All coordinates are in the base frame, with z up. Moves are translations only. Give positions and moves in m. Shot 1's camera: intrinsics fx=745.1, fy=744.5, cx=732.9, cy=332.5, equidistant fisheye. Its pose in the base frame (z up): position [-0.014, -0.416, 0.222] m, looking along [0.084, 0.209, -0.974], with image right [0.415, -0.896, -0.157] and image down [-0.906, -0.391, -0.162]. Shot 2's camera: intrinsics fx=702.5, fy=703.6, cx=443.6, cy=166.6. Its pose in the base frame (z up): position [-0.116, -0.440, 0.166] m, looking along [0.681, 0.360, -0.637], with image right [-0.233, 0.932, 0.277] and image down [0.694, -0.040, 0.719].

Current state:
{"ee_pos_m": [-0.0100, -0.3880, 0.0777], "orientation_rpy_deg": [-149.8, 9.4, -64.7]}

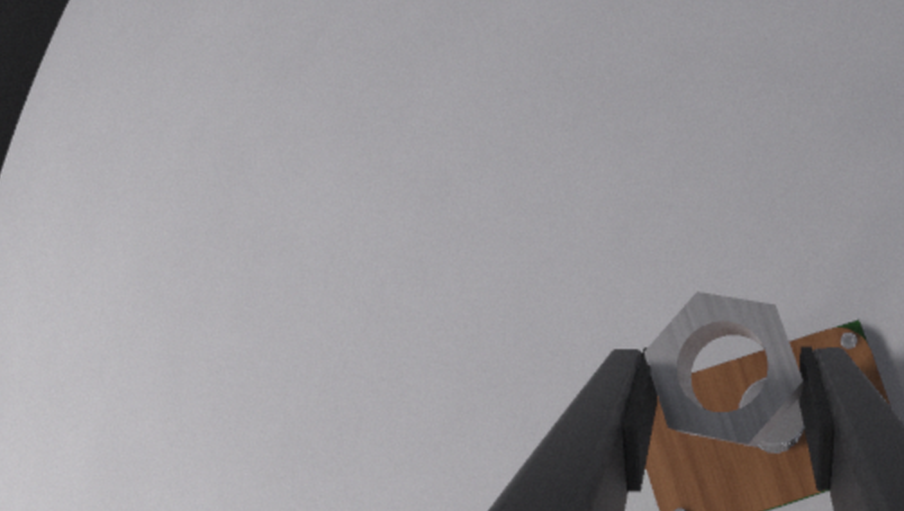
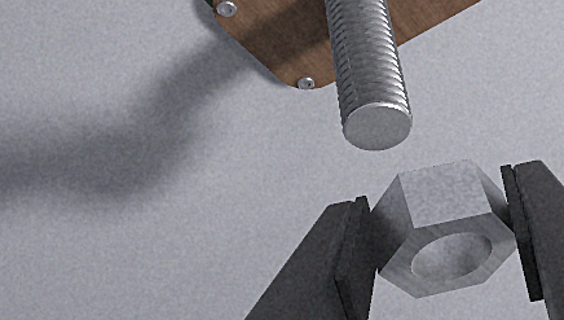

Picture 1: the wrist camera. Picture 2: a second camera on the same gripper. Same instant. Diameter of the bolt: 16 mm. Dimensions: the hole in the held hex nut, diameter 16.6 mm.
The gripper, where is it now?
[-0.0100, -0.3880, 0.0777]
